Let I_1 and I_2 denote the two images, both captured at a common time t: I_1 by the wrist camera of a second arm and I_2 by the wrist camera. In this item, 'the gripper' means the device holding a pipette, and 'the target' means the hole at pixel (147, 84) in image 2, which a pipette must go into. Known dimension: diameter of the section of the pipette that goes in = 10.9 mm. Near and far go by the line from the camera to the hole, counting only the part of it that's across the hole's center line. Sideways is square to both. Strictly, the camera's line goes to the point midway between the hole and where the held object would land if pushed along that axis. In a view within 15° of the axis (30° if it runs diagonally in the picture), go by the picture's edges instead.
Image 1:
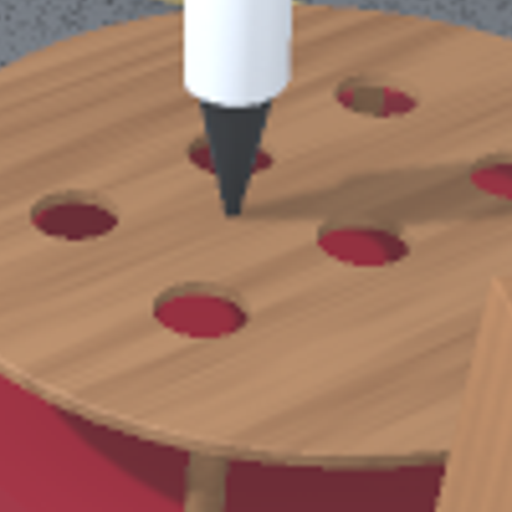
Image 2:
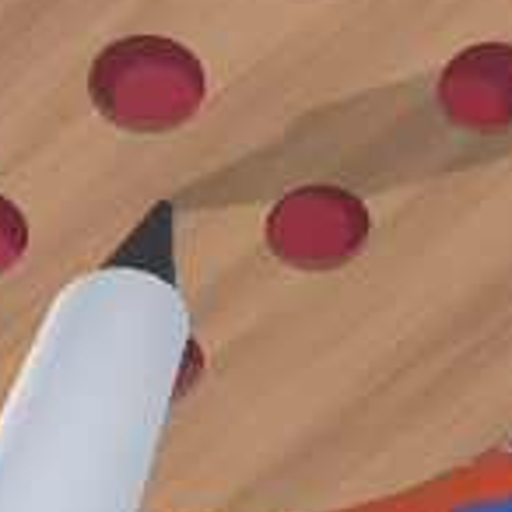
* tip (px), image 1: (232, 213)
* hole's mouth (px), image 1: (231, 152)
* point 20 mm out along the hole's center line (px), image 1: (240, 33)
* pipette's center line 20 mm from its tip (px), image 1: (235, 90)
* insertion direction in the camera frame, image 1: [0.07, 0.78, 0.62]
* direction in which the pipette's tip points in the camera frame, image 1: [0.10, 0.79, 0.60]
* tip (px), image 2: (163, 207)
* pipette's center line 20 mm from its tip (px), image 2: (123, 313)
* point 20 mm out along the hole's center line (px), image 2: (111, 177)
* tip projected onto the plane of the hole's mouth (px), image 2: (164, 206)
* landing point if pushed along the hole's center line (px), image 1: (232, 214)
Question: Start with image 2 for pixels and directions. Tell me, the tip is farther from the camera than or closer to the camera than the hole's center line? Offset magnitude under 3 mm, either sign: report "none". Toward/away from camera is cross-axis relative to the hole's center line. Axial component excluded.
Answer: farther
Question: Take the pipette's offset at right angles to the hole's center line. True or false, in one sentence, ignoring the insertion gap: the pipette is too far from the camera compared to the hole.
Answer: True, it is too far from the camera.
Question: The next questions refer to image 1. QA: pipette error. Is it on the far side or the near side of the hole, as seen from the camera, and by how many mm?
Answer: Near side, 16.9 mm
